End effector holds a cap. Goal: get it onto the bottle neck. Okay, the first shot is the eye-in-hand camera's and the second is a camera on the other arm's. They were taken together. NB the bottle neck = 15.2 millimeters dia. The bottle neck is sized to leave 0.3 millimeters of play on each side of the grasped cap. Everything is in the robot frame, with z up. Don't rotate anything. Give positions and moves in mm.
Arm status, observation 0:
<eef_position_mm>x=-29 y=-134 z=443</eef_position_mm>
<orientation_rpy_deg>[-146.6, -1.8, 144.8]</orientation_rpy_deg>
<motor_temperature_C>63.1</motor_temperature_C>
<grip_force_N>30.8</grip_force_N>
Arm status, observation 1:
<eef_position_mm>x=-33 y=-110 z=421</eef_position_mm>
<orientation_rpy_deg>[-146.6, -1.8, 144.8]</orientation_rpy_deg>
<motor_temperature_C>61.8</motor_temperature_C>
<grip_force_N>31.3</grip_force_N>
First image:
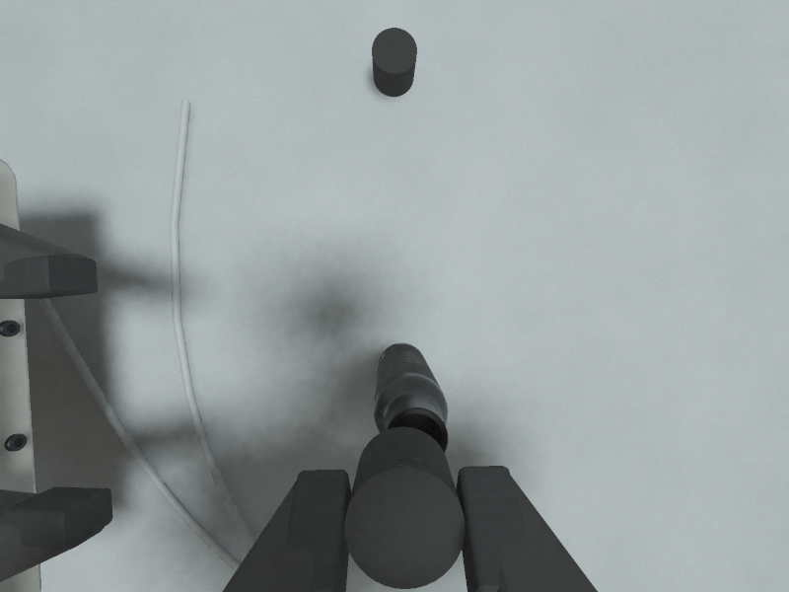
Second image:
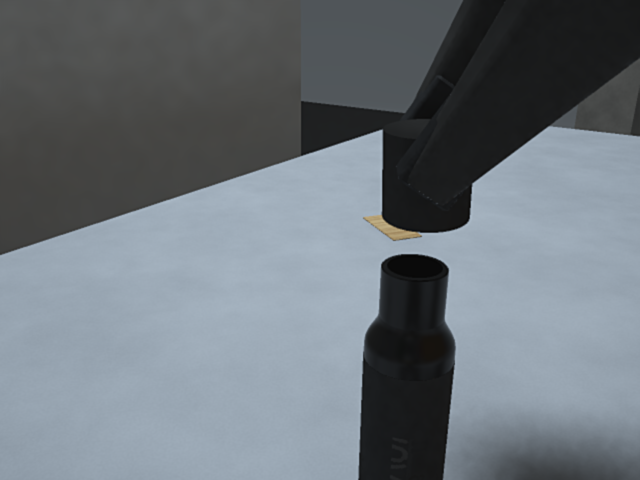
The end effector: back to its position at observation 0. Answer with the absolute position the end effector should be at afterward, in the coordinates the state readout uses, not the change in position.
x=-29 y=-134 z=443

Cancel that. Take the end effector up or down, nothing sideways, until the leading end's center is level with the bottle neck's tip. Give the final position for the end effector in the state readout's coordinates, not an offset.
x=-33 y=-110 z=408

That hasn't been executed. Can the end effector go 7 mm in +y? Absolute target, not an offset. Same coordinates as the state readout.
x=-33 y=-103 z=421
